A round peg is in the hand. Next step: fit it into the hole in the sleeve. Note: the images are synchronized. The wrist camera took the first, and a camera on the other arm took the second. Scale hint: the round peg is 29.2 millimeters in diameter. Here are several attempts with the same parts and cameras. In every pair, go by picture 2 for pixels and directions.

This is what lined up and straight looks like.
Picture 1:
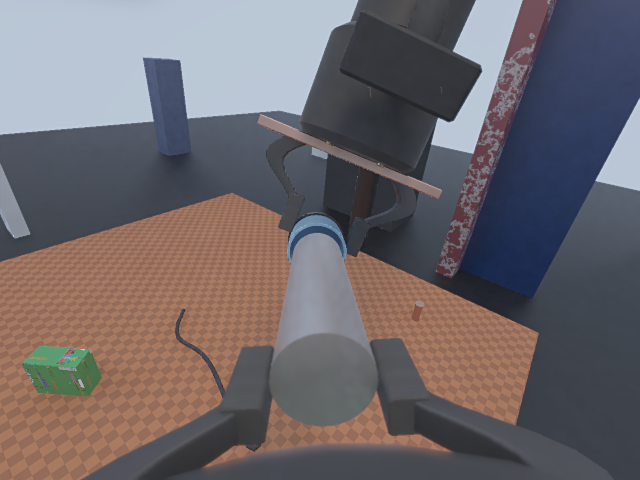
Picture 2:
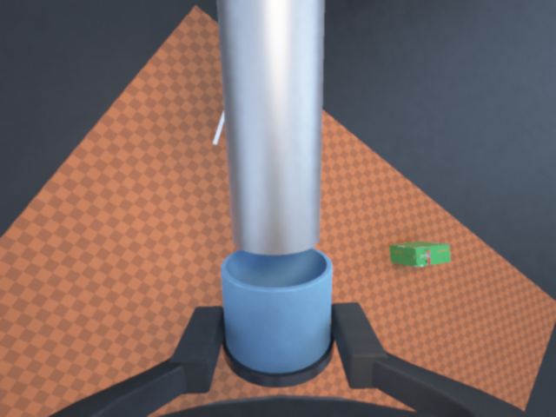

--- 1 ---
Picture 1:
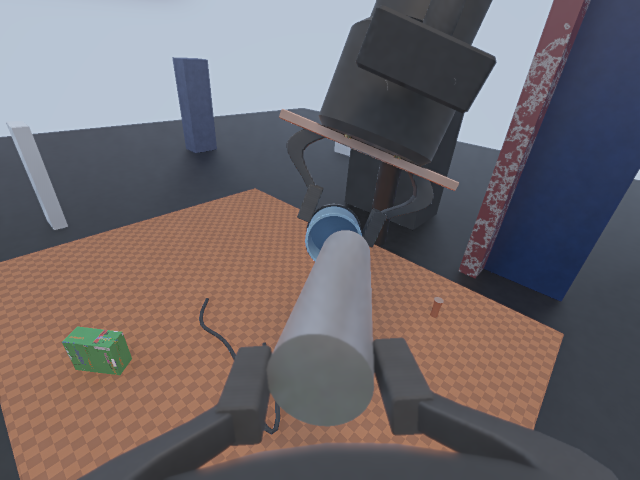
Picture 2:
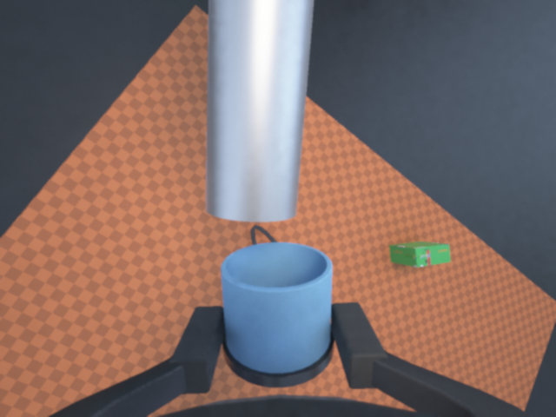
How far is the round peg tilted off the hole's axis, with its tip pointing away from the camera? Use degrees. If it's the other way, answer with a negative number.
-2
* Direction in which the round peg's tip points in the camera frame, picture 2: [-0.07, 0.98, 0.20]
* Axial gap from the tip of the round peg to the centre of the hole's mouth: 18.4 mm

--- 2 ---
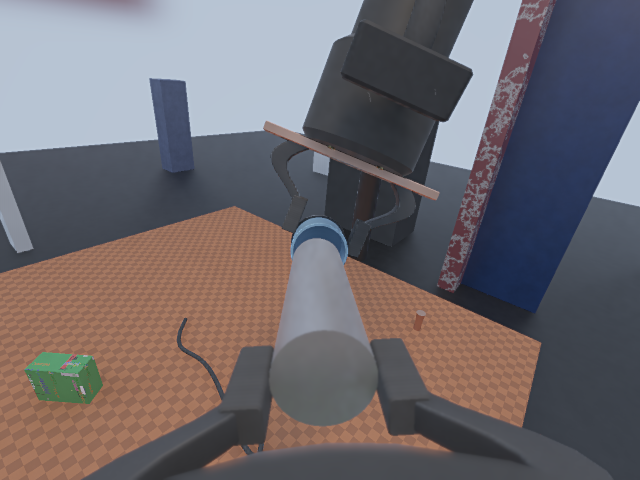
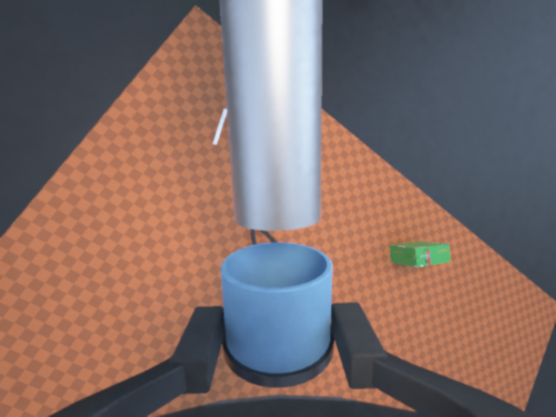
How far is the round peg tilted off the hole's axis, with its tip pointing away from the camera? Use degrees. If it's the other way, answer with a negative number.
-1
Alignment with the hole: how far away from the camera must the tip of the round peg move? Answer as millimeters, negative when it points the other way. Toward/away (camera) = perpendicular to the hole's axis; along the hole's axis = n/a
-3.2
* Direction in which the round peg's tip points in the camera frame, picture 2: [0.03, 0.97, 0.23]
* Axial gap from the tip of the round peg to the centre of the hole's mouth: 14.9 mm

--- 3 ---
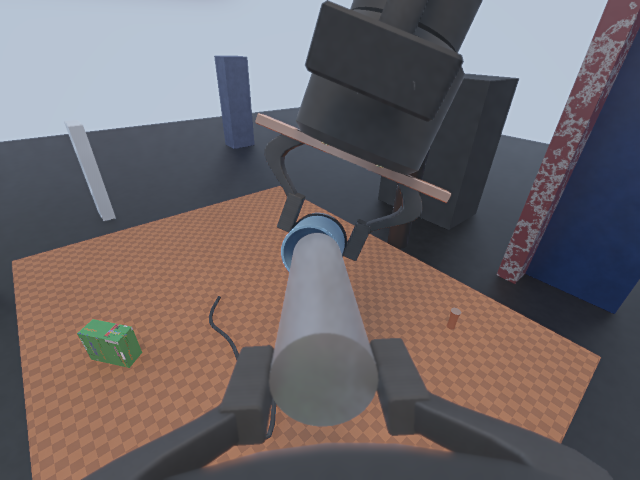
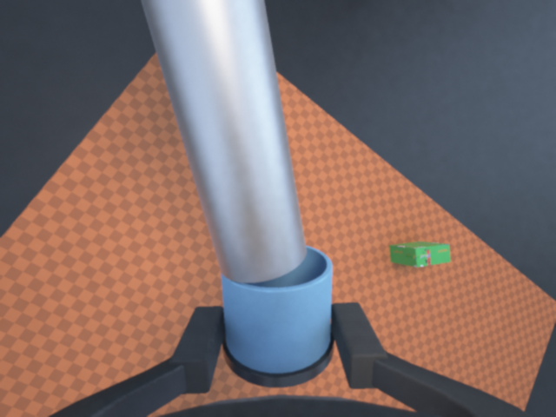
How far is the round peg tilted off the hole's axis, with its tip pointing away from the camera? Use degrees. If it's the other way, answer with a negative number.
5
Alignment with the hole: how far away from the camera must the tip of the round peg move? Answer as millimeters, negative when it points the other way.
1.7
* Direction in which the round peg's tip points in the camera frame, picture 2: [0.18, 0.93, 0.33]
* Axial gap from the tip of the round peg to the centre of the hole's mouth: 2.9 mm

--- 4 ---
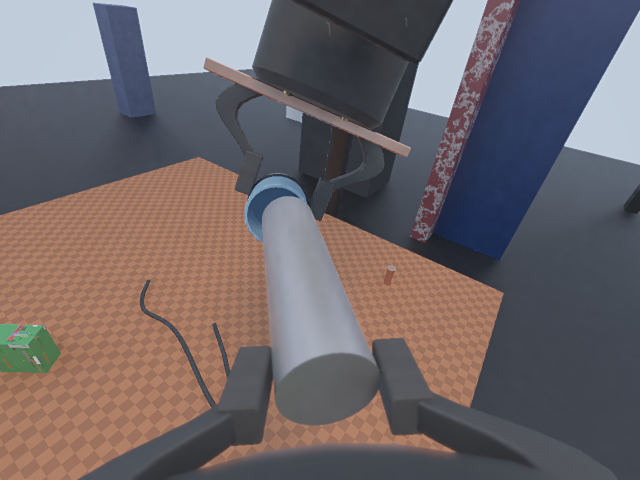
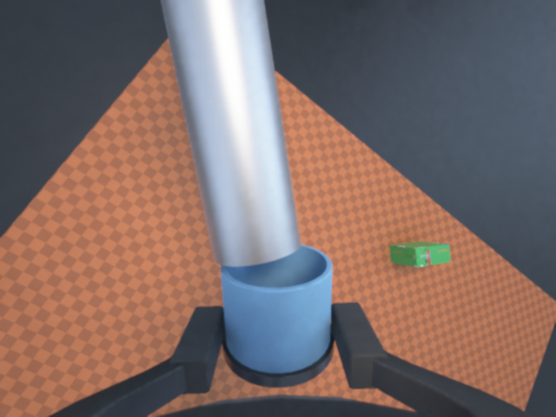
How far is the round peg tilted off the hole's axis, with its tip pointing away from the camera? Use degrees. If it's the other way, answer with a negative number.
-6
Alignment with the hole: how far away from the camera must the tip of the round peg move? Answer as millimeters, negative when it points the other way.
1.2
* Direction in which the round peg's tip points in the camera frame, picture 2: [0.16, 0.98, 0.15]
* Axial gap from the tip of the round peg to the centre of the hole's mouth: 5.3 mm

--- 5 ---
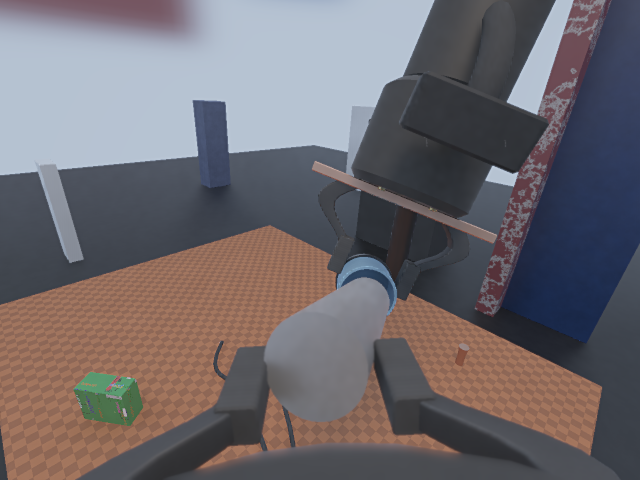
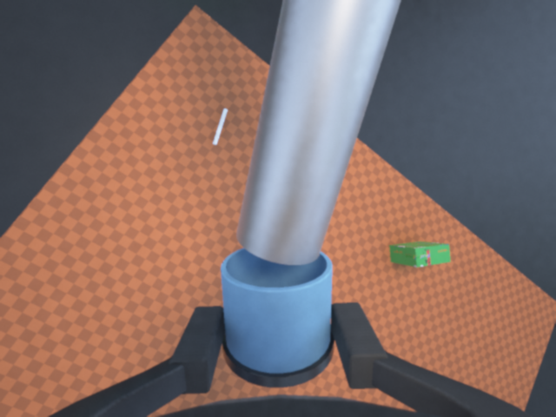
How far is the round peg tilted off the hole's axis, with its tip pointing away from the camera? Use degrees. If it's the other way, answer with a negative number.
6
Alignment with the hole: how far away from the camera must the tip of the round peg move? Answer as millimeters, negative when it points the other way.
-1.9
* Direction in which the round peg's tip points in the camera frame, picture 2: [-0.23, 0.92, 0.33]
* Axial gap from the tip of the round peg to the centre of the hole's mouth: 6.8 mm
